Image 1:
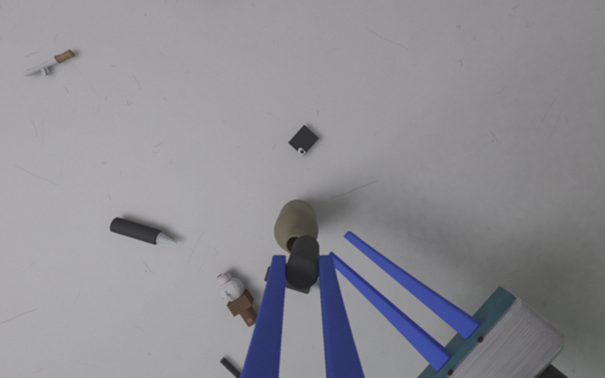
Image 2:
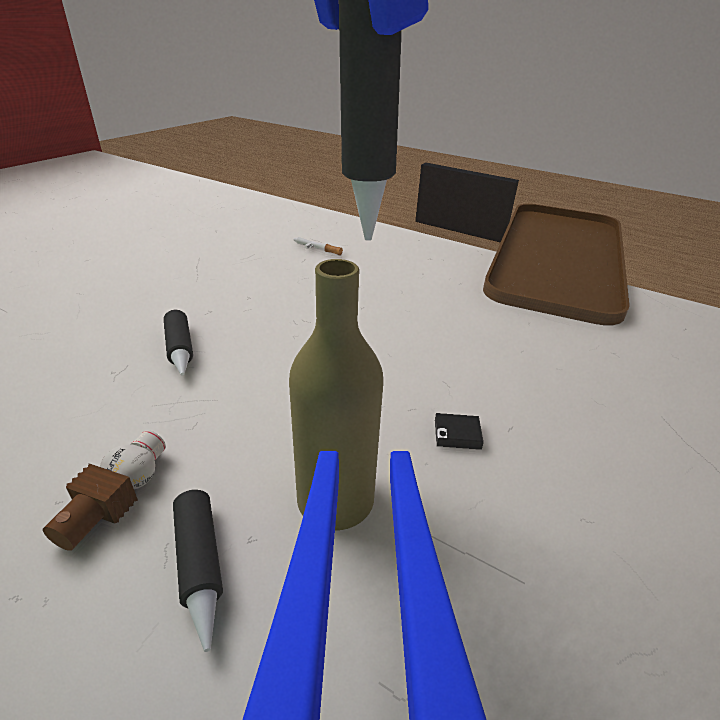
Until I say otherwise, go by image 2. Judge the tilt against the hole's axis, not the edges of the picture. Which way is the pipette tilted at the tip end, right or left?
Right

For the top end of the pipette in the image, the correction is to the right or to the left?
right

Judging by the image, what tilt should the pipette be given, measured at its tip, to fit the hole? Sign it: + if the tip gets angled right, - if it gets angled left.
-2°

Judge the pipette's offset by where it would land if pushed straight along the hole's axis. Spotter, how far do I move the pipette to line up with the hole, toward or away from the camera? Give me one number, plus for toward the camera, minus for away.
-3.4 mm

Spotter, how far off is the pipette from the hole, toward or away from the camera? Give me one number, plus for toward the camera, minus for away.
+3.4 mm

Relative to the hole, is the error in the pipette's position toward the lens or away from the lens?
Toward the lens

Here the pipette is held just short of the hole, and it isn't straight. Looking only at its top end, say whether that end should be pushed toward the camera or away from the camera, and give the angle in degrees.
Toward the camera, 3°

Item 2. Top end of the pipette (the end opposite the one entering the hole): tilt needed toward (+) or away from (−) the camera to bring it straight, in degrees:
3°

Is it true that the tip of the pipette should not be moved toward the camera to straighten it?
Yes

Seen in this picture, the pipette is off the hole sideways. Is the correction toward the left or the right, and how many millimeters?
Toward the left, 9.9 mm
